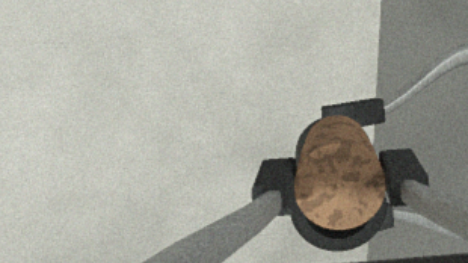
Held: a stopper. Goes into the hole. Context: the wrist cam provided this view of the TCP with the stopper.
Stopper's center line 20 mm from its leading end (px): [338, 169]
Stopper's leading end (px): [336, 145]
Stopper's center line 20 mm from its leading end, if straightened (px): [339, 168]
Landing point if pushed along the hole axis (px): [335, 136]
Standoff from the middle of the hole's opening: 9.1 mm
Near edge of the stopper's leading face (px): [334, 115]
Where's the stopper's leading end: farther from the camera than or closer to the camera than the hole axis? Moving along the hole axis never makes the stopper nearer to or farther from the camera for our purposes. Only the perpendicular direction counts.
Closer
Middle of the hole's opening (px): [338, 207]
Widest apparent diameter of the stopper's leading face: 62 px
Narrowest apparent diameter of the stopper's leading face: 59 px
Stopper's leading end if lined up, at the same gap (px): [339, 219]
